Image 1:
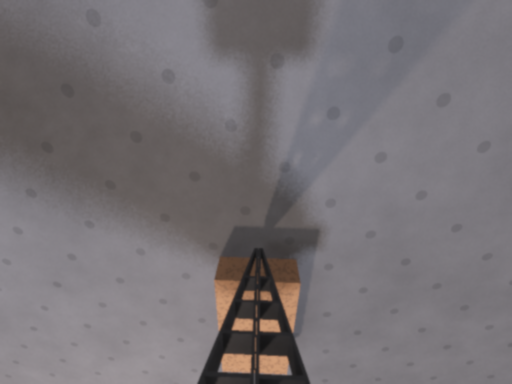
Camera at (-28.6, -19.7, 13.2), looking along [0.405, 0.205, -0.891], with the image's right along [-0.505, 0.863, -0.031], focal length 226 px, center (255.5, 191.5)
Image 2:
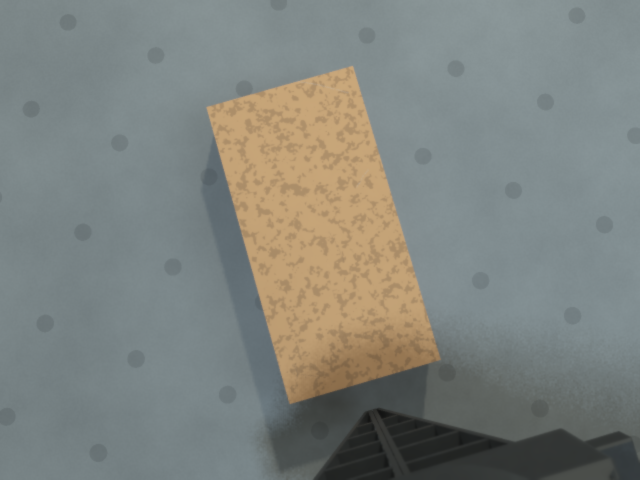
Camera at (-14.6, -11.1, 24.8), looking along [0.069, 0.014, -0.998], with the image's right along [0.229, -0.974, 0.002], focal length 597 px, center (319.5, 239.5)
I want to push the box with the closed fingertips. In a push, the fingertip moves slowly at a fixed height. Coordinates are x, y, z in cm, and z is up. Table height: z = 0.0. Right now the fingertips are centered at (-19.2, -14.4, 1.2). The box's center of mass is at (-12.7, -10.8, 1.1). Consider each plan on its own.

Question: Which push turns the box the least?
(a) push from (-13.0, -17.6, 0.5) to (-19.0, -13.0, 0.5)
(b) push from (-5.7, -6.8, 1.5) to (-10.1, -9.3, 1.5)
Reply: (b)
